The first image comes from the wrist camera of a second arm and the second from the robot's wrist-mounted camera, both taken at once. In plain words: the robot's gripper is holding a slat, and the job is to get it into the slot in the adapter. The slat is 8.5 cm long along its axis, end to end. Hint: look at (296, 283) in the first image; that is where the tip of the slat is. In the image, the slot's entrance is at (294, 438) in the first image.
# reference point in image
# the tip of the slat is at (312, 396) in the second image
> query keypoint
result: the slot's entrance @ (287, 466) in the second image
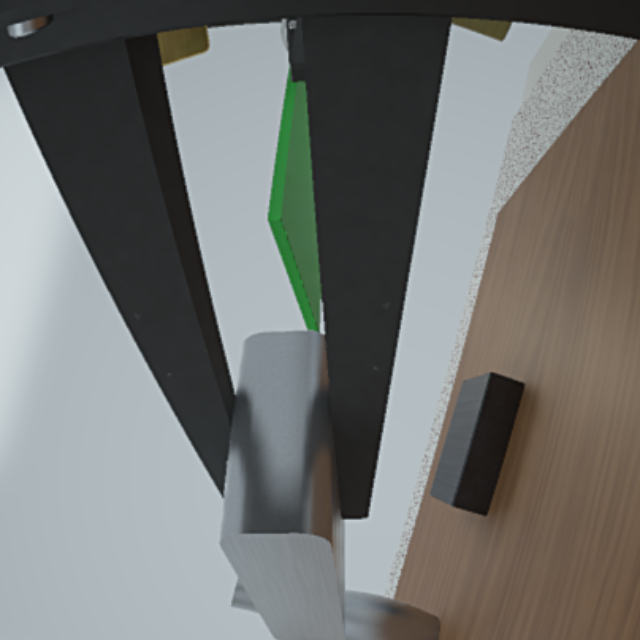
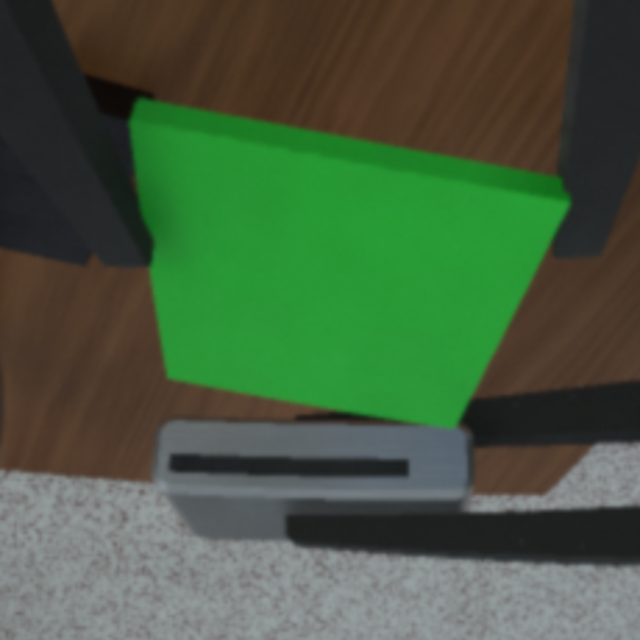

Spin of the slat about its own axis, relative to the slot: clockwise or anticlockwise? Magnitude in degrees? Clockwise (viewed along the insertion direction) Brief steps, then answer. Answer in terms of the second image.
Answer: Across its tip, its midline runs from (169, 369) to (455, 420)
Matched to the slot, that would run from (167, 386) to (455, 404)
So it's rolled about 7° clockwise
Answer: Clockwise, 7 deg

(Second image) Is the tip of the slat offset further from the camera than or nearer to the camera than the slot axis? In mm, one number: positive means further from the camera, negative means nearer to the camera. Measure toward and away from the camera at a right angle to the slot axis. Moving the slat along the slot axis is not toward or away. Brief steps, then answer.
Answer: The second image: tip at (312, 396), slot at (287, 466)
The first image: tip at (296, 283), slot at (294, 438)
Let g be the gap along the axis, d the offset away from the second image's camera, and s the offset to the right in the second image
s ≈ 8.7 mm
In the second image it looks 11.6 mm out along the axis: 0.31 g + 0.95 d - 0.05 s = 11.6
In the first image it looks 46.9 mm out along the axis: 0.84 g - 0.07 d + 0.53 s = 46.9
Solving: g = 50.0 mm, d = -3.7 mm
Answer: -3.7

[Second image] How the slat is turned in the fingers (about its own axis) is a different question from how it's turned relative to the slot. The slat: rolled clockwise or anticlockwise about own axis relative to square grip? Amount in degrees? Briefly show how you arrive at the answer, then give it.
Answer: Across its tip, its midline runs from (169, 369) to (455, 420)
Square in the fingers, that would run from (166, 386) to (455, 403)
So it's rolled about 7° clockwise
Answer: Clockwise, 7 deg

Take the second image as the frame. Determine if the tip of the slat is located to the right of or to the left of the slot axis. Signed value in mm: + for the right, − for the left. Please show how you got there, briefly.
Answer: Tip at (312, 396), slot at (287, 466)
Gap along the axis ≈ 49.8 mm
Pushed straight in, it lands at (327, 472)
Its miss has a component of 36.7 px to the right
Scale that way ≈ 4.23 px/mm
Offset = 36.7 / 4.23 = 8.7 mm
Answer: 8.7

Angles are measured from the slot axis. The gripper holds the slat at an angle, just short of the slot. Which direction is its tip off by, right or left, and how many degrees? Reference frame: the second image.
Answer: Left, 7 degrees

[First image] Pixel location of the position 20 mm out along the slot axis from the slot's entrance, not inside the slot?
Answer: (297, 379)

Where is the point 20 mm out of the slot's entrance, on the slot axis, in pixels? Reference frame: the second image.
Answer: (279, 439)

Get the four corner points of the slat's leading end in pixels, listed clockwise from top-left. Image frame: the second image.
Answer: (171, 361), (456, 411), (454, 429), (167, 378)

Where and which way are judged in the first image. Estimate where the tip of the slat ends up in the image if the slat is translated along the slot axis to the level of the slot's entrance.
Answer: (285, 418)

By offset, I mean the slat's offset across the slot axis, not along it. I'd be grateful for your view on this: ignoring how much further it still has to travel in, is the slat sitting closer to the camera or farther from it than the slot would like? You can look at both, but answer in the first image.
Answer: closer

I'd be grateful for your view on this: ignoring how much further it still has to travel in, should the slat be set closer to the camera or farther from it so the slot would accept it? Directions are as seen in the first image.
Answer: farther
